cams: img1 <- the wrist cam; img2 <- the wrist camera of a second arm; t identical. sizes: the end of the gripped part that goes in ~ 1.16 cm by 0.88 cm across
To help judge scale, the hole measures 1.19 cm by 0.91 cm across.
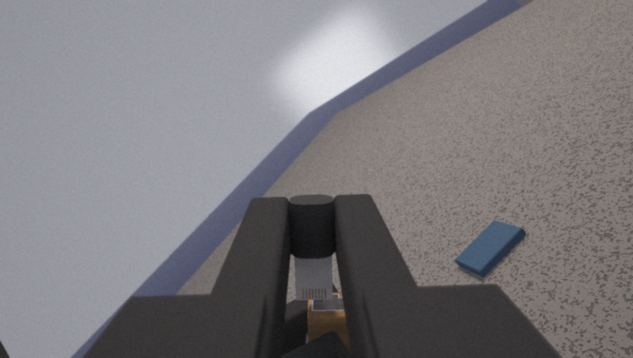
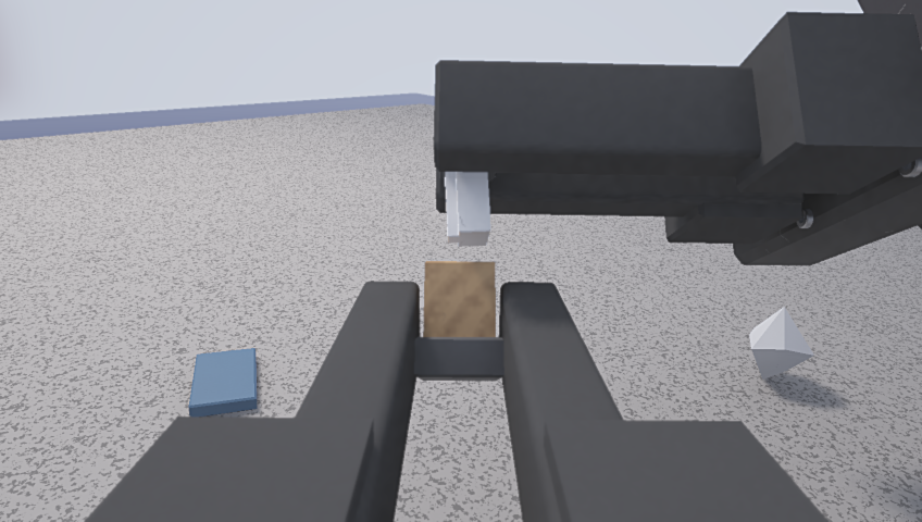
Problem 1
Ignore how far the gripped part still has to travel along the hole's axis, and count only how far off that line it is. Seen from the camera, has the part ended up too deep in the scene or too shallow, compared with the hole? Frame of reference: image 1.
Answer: Too shallow
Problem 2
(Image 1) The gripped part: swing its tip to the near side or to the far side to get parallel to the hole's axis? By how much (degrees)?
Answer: Far side, 3.1°
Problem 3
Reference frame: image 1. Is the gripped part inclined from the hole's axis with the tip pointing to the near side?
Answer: Yes
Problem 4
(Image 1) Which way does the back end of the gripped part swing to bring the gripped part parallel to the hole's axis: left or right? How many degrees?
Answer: Left, 0.1°
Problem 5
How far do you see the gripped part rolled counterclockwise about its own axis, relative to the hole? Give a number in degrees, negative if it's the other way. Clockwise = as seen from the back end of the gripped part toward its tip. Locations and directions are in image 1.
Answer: 1.4
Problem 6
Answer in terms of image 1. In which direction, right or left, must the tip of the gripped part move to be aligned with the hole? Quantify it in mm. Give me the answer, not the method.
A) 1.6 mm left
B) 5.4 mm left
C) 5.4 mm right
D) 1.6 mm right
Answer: C
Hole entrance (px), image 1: [330, 304]
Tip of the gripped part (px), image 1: [314, 295]
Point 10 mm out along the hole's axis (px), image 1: [330, 277]
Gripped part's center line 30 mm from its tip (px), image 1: [311, 205]
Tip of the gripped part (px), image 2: [473, 239]
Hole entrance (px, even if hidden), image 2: [459, 269]
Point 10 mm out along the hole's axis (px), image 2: [460, 225]
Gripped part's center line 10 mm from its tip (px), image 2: [471, 195]
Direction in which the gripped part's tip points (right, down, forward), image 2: [0.05, 0.97, -0.23]
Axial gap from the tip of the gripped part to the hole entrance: 5.3 mm
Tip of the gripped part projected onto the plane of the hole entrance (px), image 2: [473, 263]
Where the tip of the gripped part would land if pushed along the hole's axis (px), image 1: [314, 309]
